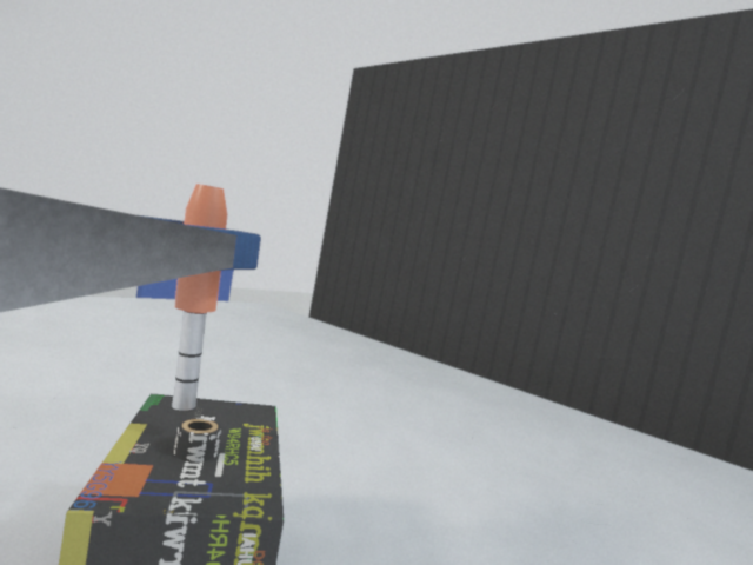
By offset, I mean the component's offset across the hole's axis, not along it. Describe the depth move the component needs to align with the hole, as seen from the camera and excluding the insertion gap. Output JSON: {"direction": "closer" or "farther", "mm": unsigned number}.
{"direction": "closer", "mm": 8}
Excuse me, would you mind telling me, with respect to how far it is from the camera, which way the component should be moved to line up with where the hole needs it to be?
Nearer the camera
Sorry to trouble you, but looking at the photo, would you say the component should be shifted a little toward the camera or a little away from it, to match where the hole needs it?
toward
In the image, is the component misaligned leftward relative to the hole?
Yes
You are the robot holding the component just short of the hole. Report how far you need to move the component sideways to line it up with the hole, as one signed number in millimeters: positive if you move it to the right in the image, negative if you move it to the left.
+5 mm
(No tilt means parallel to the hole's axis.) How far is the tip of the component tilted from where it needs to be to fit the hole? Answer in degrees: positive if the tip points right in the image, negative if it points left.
+2°
